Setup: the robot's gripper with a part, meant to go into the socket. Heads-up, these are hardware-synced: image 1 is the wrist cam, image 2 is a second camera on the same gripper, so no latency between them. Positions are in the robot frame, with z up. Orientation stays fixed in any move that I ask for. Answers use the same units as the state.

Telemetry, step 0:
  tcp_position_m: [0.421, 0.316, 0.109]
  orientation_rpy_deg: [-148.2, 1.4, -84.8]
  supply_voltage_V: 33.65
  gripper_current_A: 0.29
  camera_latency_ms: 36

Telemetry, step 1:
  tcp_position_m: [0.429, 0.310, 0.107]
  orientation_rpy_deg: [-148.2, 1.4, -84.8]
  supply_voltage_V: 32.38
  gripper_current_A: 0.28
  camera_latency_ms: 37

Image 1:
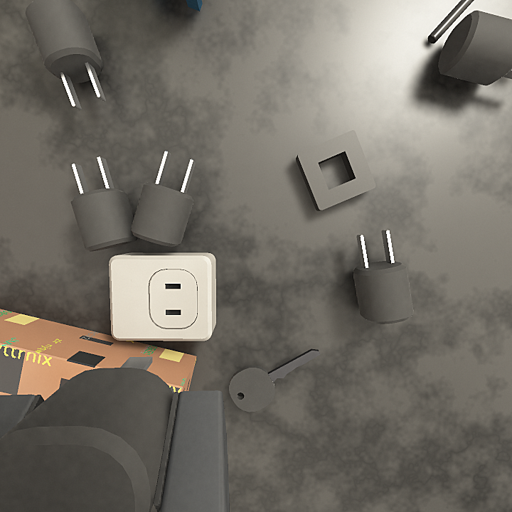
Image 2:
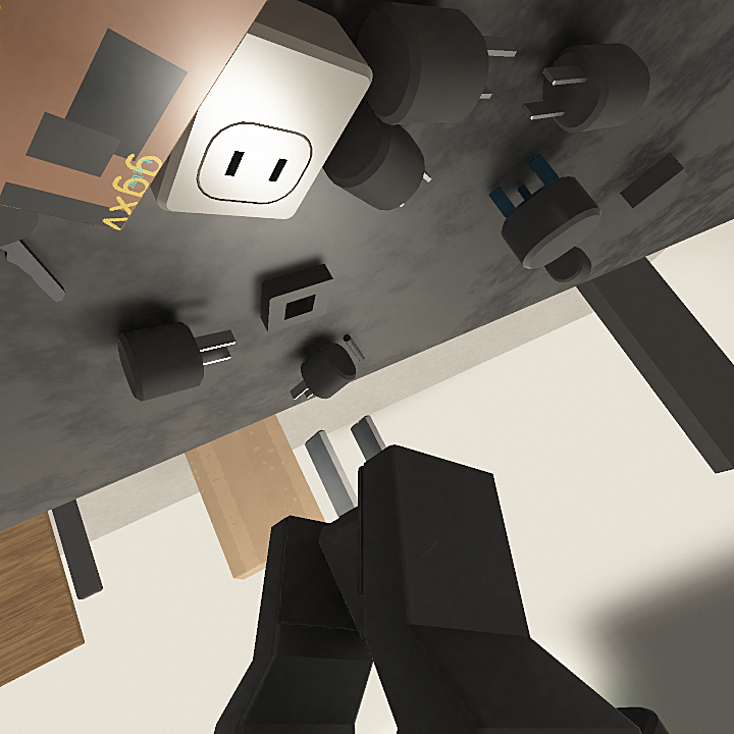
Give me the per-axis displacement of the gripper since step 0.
[0.008, -0.006, -0.002]

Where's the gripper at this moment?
[0.429, 0.310, 0.107]
